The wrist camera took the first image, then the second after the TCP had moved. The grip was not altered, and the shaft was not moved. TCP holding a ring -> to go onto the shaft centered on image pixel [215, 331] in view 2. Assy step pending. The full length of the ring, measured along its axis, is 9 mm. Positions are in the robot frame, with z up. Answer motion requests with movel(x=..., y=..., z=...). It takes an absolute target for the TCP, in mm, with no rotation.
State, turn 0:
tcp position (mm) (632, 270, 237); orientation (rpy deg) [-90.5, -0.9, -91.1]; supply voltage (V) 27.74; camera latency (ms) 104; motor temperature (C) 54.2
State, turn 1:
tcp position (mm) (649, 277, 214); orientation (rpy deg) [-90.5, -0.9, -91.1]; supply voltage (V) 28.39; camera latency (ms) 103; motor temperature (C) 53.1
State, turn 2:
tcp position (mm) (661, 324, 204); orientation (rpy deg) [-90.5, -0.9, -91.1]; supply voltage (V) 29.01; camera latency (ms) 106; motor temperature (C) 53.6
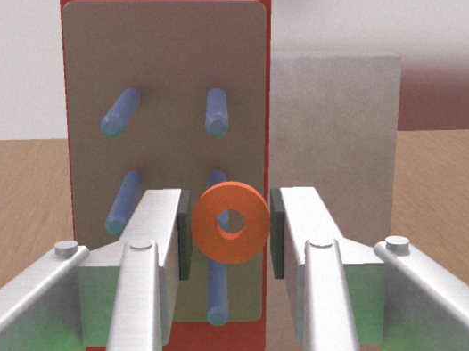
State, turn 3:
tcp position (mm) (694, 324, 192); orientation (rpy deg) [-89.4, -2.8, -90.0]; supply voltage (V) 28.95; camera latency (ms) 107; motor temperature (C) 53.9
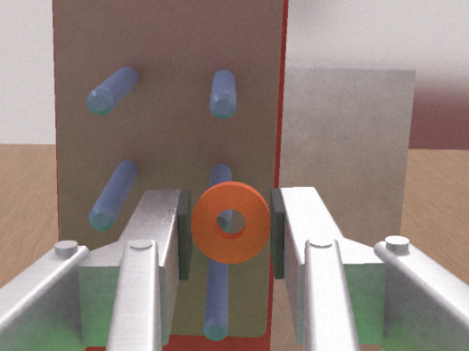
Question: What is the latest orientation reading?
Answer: [-89.4, -2.8, -90.0]
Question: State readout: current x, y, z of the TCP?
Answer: (694, 324, 192)
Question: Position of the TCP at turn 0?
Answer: (632, 270, 237)
